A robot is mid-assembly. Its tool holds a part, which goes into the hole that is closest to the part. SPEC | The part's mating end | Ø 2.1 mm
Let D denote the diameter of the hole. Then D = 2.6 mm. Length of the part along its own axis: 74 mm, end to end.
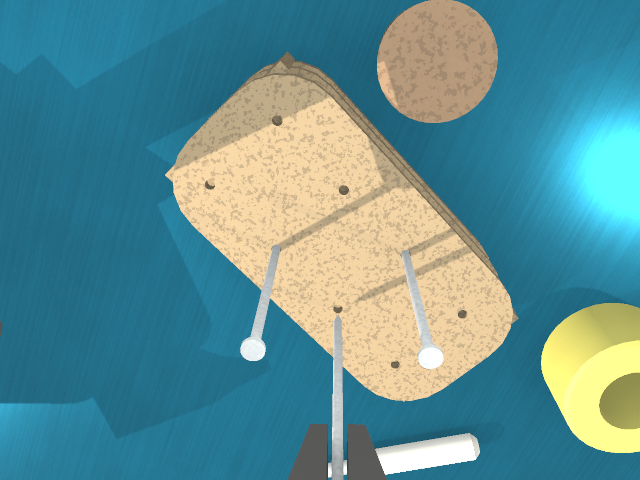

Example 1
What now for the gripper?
It's lined up and straight, so guide it straight in.
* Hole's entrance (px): [337, 309]
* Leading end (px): [337, 315]
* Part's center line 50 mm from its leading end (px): [337, 444]
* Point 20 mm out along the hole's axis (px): [337, 348]
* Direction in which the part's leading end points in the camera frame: [0.03, -0.38, 0.92]
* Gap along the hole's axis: 3.4 mm
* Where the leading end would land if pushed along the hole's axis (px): [338, 309]
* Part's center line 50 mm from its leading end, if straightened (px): [337, 443]
